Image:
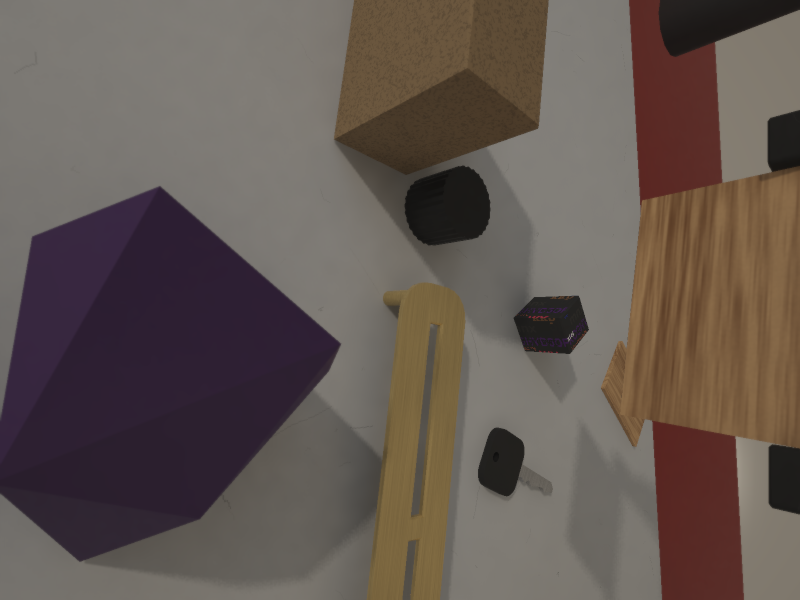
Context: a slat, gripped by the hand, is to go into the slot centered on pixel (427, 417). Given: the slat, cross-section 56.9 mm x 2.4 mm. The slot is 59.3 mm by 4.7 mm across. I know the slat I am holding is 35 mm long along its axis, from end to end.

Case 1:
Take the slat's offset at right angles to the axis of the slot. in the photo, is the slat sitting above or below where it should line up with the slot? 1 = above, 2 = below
1
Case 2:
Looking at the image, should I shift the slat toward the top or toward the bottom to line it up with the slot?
Shift it toward the bottom of the image.
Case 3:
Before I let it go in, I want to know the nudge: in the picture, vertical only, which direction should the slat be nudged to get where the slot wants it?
Down
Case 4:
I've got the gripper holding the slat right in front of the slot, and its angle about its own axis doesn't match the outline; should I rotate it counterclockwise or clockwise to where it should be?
Rotate it 4° counterclockwise.
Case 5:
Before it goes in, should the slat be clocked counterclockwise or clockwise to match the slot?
counterclockwise
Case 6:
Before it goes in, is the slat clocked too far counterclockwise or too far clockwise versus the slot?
clockwise
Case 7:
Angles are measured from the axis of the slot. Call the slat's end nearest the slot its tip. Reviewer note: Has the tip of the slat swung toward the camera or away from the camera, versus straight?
The tip has swung 8° away from the camera.
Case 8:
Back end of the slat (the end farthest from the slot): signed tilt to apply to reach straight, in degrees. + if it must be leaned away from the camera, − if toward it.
8°
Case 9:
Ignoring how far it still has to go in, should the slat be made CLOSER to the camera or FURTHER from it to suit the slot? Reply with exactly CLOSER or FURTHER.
CLOSER
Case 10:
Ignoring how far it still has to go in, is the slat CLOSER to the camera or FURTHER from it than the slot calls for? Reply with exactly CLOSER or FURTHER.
FURTHER
